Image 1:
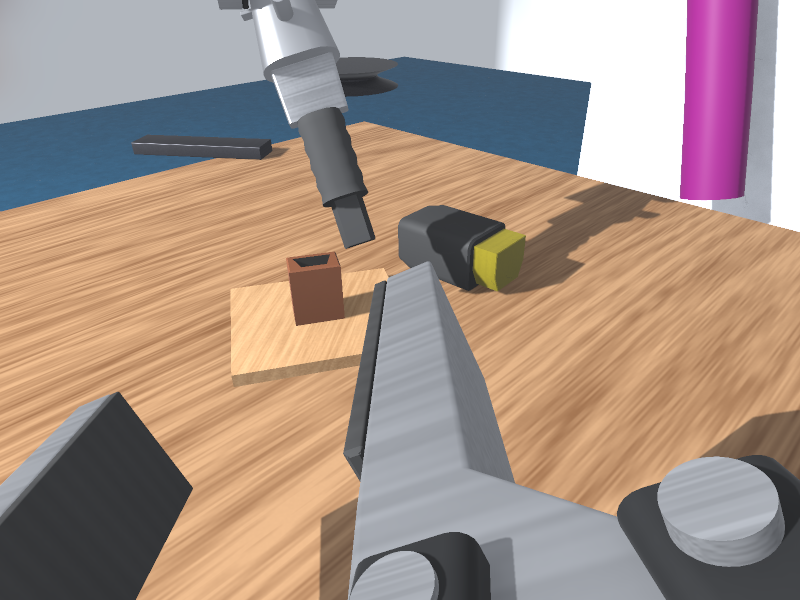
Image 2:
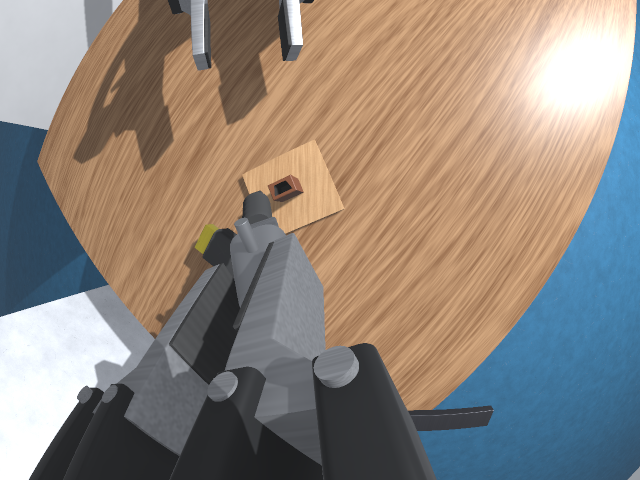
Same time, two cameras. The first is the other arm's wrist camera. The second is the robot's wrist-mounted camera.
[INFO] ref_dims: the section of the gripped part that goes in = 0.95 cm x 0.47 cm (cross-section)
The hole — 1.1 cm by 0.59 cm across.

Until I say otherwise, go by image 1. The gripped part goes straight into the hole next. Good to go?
No. Tilt the gripped part's back end 13 degrees to the right and 32 degrees nearer to the camera, pivoting on its leading end. Roll it 8 degrees anticlockwise, as seen from its back end. Shift the gripped part 14.0 mm to the left and 0.5 mm nearer to the camera. Then guide it straight in.

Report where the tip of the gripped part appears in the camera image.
[360, 243]

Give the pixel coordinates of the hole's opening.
[312, 261]

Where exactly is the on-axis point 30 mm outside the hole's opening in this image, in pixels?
[301, 158]

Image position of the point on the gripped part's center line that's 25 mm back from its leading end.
[333, 160]

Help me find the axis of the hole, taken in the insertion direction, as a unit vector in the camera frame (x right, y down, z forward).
[0.01, 0.85, 0.53]

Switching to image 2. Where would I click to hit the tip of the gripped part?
[256, 195]

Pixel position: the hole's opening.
[281, 187]

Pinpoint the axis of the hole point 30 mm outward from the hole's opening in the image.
[262, 181]

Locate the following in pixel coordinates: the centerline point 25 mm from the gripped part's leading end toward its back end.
[257, 215]

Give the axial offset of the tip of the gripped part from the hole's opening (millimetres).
4.2

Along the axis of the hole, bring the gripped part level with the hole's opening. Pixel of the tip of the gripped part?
[259, 196]

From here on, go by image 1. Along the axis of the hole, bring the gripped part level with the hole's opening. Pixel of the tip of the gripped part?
[361, 256]
